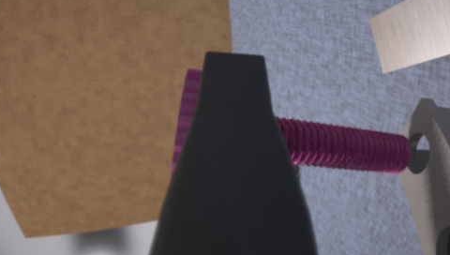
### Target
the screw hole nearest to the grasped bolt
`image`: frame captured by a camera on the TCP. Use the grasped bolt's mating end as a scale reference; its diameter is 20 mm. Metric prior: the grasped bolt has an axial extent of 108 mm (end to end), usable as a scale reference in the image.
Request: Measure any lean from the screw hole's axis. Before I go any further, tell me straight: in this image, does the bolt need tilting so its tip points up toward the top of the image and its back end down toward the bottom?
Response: Yes

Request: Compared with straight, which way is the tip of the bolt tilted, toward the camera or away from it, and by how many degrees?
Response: Away from the camera, 5°

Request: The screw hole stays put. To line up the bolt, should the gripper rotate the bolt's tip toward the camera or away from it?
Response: Rotate the tip 5° toward the camera.
